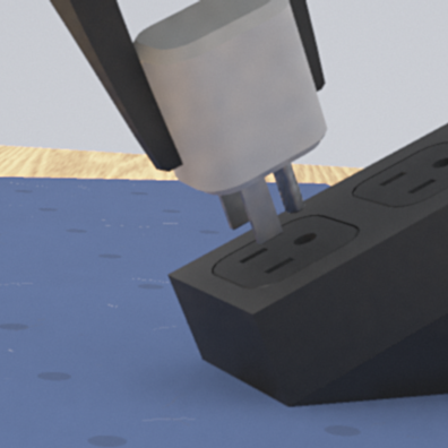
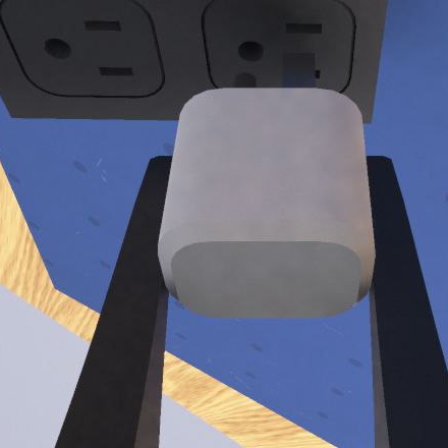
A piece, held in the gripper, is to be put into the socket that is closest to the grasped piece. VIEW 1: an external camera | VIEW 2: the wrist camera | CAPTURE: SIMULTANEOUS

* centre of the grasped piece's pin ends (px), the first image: [274, 221]
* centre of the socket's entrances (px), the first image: [284, 250]
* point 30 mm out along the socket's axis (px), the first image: [240, 131]
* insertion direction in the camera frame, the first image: [0.32, 0.83, 0.45]
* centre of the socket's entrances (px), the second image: [279, 51]
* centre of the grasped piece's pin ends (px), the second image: [273, 80]
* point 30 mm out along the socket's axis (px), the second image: [273, 163]
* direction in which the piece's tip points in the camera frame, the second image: [0.00, -0.75, 0.66]
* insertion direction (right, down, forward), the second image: [0.02, -0.82, 0.58]
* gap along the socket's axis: 6.9 mm
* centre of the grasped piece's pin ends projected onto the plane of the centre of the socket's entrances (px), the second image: [275, 57]
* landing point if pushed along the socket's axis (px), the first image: [284, 247]
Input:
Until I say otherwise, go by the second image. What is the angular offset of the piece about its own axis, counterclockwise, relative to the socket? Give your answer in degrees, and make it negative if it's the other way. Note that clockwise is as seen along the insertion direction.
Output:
0
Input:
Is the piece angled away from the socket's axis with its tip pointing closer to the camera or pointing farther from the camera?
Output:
farther
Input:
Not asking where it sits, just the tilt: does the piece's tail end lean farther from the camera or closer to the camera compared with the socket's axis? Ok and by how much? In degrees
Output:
6° closer
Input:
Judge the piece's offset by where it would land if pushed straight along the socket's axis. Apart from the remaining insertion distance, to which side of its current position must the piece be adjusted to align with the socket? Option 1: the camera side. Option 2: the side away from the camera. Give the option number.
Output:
1
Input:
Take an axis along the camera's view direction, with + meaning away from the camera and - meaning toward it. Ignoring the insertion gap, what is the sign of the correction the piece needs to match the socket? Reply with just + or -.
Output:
-
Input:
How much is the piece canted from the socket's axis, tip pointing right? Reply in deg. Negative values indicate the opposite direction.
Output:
-1
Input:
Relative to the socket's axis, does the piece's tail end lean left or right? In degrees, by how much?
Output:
1° right
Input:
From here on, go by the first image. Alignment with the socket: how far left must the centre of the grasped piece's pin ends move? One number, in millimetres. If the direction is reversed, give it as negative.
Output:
0.3
